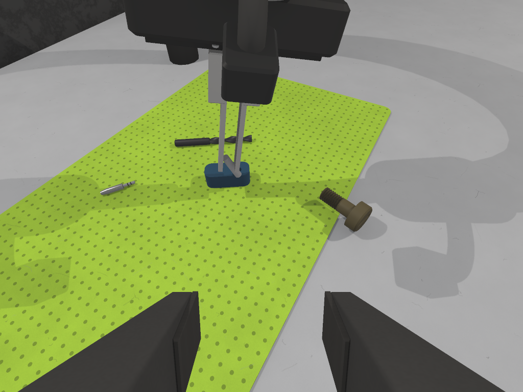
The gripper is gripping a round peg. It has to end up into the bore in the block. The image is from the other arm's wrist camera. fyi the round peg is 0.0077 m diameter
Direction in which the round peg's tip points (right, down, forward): [0.36, 0.49, 0.80]
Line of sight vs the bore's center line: 45°
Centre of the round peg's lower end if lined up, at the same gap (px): (237,168)
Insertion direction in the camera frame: [0.01, 0.64, 0.77]

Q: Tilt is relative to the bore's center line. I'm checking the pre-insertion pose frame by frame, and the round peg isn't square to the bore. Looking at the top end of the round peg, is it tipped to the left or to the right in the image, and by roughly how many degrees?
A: To the left, about 21°
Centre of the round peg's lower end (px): (238,174)
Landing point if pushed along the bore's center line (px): (238,175)
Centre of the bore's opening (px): (238,169)

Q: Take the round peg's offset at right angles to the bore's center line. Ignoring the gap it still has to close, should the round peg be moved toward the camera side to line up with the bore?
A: No

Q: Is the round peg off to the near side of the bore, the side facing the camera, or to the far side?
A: near
